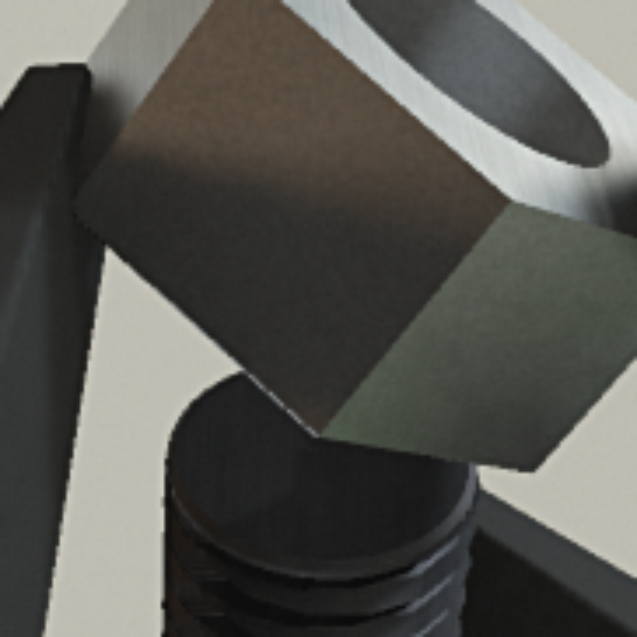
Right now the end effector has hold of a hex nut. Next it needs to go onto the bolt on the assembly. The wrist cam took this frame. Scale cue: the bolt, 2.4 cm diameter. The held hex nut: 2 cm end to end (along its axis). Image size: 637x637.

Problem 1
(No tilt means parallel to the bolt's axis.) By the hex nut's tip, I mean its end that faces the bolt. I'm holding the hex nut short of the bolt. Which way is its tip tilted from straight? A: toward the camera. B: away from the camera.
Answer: A
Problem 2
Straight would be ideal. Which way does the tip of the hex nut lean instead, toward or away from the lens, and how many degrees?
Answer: Toward the lens, 12°
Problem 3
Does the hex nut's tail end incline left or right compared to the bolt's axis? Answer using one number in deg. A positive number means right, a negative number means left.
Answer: 31
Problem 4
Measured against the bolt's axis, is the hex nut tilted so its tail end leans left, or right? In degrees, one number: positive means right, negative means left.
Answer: 31
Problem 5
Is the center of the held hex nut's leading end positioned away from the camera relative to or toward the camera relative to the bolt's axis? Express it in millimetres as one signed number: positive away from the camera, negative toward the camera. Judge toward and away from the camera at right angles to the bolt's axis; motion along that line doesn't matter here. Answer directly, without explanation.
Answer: 6
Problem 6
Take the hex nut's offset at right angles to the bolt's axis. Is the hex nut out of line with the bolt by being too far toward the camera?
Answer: No
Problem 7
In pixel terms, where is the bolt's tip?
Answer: (322, 453)
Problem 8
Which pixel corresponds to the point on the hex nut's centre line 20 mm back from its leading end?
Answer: (465, 54)
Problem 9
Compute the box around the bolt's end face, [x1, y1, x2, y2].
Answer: [175, 357, 469, 559]
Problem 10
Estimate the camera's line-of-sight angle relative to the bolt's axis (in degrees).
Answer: 47°
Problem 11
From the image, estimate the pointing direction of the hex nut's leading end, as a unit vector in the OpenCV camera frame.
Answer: [-0.55, 0.72, 0.42]
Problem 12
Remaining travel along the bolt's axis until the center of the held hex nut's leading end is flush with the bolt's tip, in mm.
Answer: 13 mm
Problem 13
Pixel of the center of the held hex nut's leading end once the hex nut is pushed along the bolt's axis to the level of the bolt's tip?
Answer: (290, 400)
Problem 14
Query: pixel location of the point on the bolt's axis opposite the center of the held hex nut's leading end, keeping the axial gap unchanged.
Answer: (332, 321)
